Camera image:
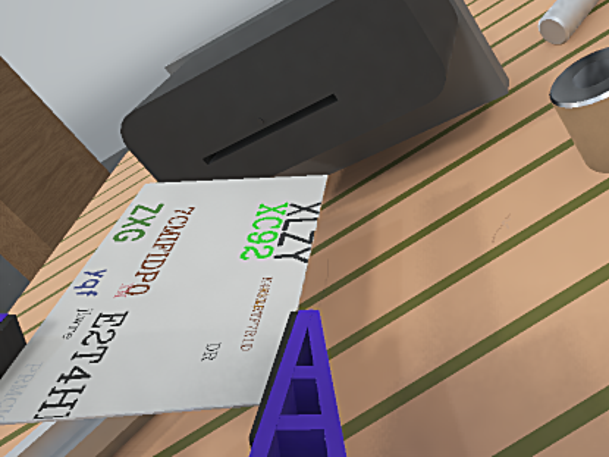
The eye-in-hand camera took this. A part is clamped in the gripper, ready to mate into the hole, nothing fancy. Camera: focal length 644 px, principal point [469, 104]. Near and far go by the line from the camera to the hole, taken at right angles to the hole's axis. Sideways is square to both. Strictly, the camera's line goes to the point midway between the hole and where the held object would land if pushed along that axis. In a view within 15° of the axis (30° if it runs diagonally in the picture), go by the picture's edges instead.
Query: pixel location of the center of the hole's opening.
[268, 130]
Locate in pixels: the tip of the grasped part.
[237, 180]
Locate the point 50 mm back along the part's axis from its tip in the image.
[186, 286]
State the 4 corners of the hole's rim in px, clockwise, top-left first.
[202, 159], [333, 93], [338, 100], [207, 165]
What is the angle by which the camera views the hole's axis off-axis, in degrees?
37 degrees
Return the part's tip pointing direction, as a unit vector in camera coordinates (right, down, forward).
[-0.09, -0.39, 0.92]
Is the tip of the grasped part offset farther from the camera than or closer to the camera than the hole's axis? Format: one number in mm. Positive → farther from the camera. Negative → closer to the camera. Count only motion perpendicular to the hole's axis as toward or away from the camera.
3.8
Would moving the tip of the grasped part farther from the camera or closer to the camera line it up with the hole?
Closer
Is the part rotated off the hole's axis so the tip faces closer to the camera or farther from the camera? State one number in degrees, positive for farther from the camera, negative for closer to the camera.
10
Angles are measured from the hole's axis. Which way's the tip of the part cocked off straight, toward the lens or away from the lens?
Away
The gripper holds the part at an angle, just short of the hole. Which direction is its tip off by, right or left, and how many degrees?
Left, 4 degrees
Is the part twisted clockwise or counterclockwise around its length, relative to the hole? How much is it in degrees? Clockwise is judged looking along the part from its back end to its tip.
Clockwise, 29 degrees
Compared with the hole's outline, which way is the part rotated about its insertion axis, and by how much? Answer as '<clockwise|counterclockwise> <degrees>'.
clockwise 29
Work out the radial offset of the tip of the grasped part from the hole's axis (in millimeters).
3.9 mm
